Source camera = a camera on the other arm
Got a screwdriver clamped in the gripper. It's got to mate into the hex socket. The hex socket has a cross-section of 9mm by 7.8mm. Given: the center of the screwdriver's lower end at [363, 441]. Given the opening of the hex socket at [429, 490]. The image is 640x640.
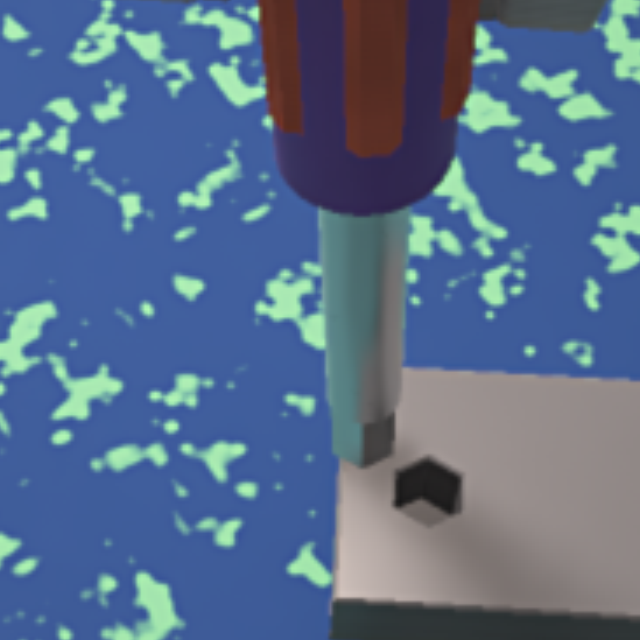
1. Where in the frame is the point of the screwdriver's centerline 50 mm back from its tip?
[364, 97]

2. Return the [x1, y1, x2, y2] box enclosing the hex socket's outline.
[395, 459, 462, 522]

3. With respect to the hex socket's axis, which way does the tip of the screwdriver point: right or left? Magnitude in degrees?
right, 3.5°

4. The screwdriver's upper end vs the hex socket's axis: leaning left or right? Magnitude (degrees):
left, 3.5°

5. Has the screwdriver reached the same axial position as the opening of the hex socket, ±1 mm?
yes

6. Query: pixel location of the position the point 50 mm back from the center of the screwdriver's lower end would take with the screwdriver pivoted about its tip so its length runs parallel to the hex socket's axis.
[403, 100]

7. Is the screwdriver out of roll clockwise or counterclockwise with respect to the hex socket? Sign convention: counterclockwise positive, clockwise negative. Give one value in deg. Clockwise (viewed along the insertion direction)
0.1

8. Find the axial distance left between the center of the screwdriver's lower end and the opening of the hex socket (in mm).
0 mm

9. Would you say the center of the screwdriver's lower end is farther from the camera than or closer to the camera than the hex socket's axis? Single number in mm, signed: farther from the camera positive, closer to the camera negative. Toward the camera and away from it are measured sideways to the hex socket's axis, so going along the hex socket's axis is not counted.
5

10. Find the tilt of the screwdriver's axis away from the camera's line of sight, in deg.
32.5°

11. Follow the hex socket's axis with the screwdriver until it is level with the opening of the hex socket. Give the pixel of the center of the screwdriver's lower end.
[363, 443]
